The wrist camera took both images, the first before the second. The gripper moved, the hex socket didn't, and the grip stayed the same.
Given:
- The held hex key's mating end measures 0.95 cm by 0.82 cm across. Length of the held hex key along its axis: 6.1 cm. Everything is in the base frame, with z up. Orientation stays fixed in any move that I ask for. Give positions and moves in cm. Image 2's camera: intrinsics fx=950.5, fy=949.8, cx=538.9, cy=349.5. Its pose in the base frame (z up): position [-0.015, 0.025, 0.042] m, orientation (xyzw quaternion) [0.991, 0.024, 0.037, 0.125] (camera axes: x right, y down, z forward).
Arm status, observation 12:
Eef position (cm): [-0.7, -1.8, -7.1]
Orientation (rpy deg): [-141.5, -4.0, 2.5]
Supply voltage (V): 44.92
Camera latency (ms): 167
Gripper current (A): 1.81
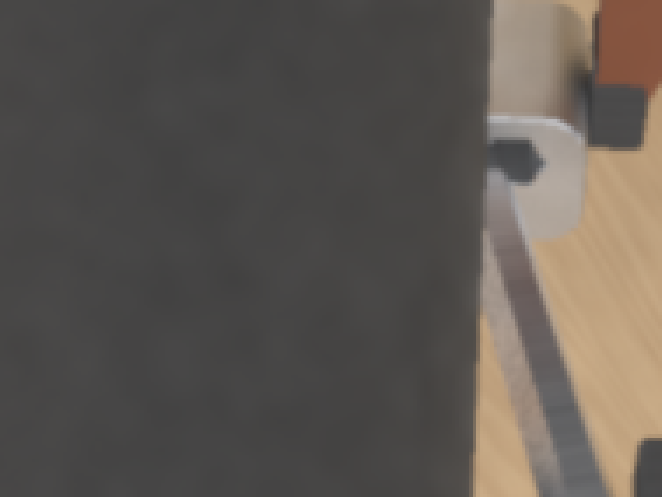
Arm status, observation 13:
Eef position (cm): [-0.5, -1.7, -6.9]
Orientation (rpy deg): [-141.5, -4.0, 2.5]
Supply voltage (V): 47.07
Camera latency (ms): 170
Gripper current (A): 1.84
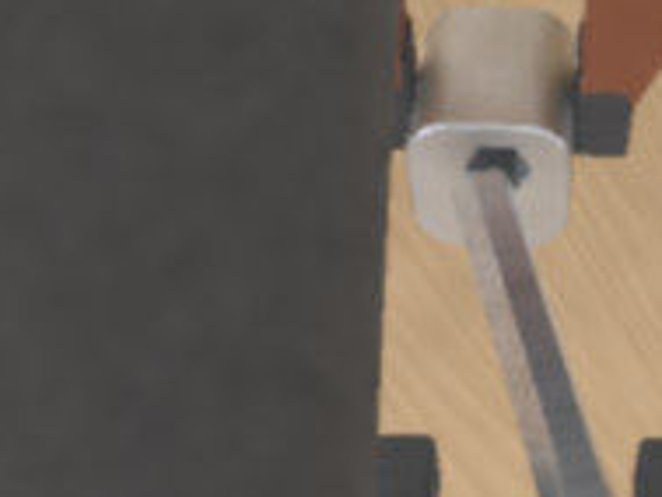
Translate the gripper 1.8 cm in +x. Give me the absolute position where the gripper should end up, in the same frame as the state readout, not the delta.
[1.3, -1.7, -6.9]
